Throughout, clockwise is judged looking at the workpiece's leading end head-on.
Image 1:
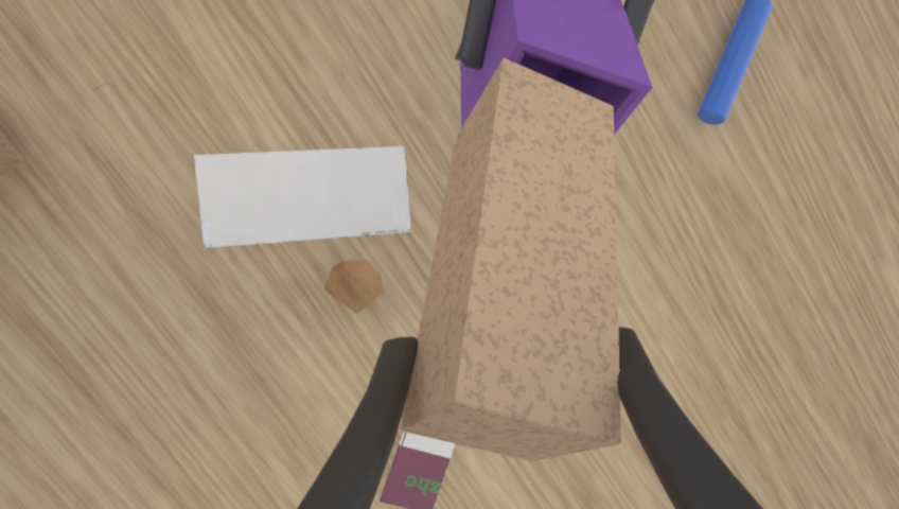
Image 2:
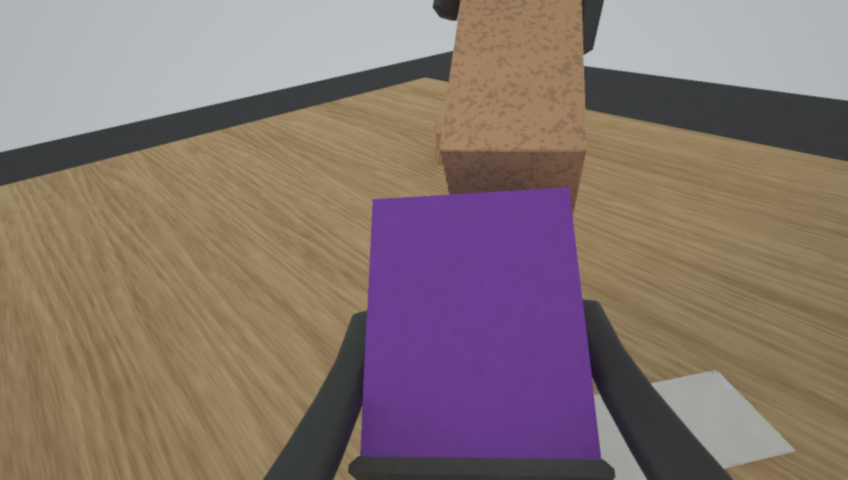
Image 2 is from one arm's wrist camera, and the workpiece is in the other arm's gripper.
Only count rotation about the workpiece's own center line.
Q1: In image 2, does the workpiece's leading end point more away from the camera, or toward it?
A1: Toward
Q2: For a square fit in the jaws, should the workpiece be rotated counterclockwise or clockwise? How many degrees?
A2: Clockwise, 28 degrees
